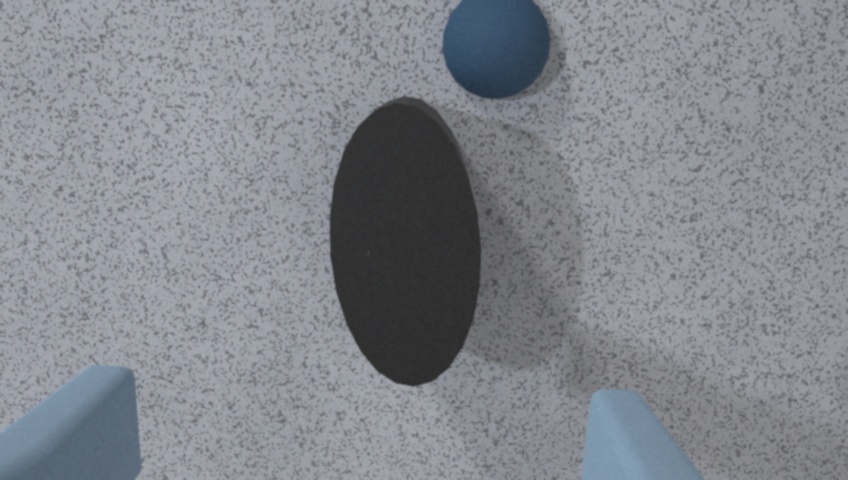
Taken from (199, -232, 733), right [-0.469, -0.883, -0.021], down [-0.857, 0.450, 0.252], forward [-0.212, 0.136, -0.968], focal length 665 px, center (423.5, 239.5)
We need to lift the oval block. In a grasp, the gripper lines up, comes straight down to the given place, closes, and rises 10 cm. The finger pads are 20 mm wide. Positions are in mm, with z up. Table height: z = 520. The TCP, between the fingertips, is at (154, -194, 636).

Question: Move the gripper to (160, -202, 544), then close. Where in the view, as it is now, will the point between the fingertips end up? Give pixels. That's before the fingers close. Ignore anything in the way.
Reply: (410, 239)

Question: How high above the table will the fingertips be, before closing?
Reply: 24 mm

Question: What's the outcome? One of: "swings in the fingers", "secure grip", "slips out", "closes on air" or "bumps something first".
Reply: secure grip
